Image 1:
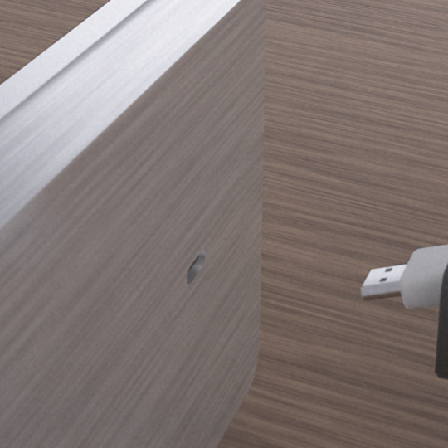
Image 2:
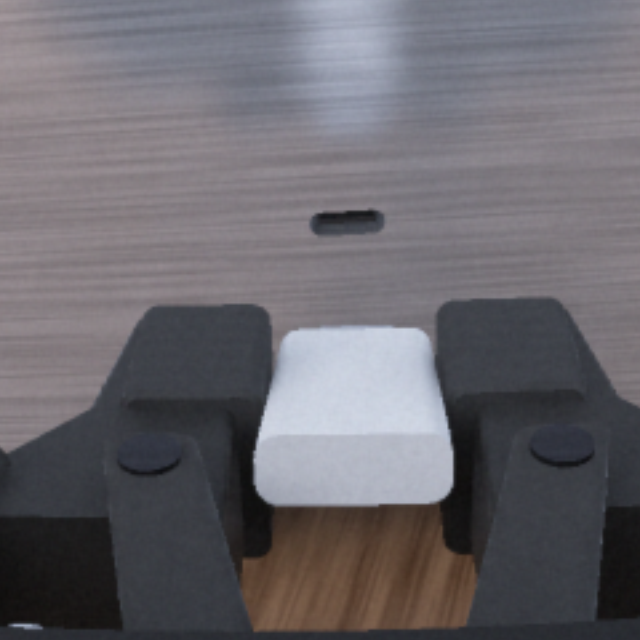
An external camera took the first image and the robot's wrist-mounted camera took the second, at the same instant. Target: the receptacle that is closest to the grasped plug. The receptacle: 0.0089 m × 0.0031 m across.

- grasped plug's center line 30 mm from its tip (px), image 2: (354, 427)
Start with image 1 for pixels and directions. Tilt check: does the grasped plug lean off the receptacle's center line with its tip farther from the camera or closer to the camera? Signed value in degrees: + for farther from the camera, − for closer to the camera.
8
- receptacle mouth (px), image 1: (196, 266)
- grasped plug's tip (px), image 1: (367, 285)
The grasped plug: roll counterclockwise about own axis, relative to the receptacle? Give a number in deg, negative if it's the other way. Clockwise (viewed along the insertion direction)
-2
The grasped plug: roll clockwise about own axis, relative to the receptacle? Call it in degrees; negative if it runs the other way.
2
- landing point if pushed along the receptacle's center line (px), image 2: (353, 218)
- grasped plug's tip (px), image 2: (356, 337)
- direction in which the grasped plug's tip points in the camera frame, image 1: [-0.94, 0.16, 0.29]
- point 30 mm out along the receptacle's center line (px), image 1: (383, 293)
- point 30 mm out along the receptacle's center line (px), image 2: (349, 357)
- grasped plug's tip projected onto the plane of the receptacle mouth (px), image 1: (197, 261)
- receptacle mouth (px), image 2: (347, 223)
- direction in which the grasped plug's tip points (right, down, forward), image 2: [0.03, -0.10, 0.99]
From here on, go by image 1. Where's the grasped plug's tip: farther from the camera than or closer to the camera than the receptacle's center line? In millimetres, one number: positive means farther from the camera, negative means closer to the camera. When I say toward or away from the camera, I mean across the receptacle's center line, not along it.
0.4
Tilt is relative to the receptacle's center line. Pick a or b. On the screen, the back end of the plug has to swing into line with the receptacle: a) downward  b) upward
a
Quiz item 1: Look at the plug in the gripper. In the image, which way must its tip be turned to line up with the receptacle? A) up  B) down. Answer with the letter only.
A
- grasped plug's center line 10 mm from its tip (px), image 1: (429, 276)
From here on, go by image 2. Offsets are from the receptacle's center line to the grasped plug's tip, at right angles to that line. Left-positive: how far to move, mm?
0.7 mm
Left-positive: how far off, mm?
-0.7 mm
